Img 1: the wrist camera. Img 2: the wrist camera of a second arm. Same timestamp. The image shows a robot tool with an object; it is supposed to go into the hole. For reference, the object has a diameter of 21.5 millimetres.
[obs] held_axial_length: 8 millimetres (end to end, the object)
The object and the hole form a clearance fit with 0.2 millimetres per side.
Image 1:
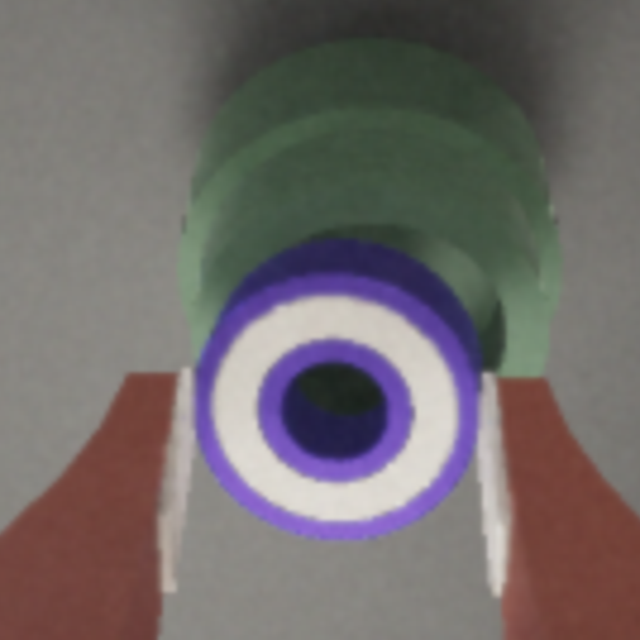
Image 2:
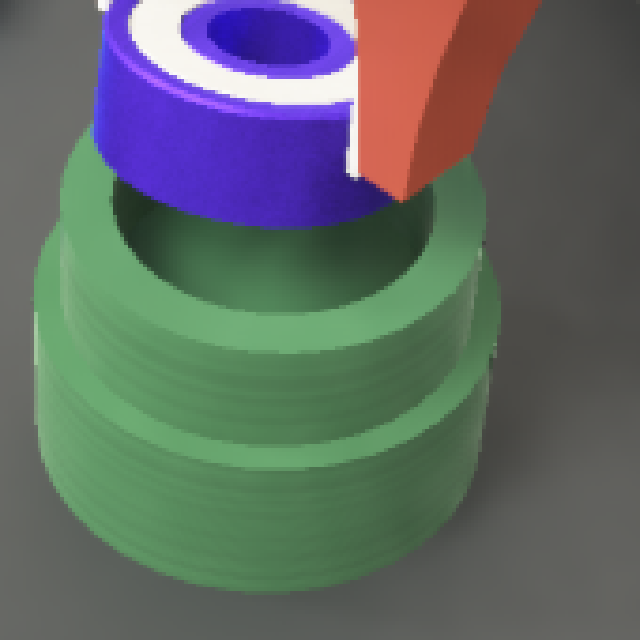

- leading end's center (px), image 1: (345, 368)
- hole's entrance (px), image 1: (371, 339)
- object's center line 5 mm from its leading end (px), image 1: (339, 394)
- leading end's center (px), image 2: (253, 144)
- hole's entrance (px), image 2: (274, 199)
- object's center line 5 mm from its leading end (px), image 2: (262, 77)
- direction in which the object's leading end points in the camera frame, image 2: [-0.13, 0.80, 0.58]
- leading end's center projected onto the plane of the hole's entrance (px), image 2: (250, 185)
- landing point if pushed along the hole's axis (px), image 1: (346, 340)
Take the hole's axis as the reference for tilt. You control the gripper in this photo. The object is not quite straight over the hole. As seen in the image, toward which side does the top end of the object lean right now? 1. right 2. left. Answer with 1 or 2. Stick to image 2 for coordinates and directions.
1
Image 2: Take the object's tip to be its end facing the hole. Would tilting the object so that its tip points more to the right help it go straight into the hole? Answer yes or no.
yes
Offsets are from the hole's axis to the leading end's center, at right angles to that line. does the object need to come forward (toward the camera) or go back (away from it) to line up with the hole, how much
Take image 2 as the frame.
forward, 1.2 mm
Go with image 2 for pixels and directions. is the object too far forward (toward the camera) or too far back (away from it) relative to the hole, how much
too far back, 1.2 mm
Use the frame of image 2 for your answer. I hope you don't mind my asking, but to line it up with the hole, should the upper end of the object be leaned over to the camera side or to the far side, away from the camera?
Camera side
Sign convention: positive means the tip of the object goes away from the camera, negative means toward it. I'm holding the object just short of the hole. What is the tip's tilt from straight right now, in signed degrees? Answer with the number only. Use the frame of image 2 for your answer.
-13
